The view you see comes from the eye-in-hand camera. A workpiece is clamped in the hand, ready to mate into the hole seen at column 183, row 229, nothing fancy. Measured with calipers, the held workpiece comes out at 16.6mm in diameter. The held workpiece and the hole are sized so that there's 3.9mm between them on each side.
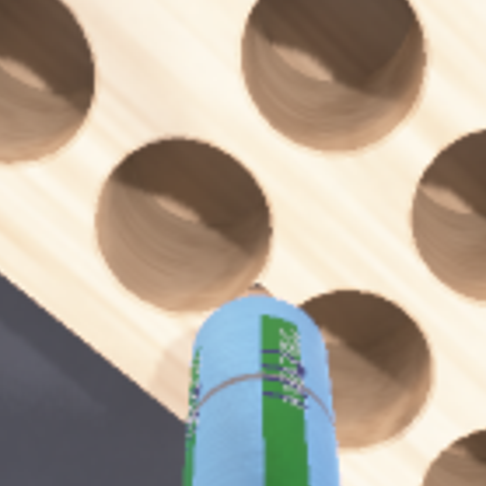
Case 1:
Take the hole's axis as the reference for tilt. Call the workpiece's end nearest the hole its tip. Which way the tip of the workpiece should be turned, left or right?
It should be turned to the right.

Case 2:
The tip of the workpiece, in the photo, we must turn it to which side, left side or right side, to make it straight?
right

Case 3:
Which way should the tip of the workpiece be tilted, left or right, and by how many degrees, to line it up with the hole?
Right, 3 degrees

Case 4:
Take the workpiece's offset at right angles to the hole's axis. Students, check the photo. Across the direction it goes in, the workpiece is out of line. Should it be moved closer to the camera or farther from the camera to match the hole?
Closer

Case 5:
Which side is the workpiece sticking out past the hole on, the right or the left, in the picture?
right
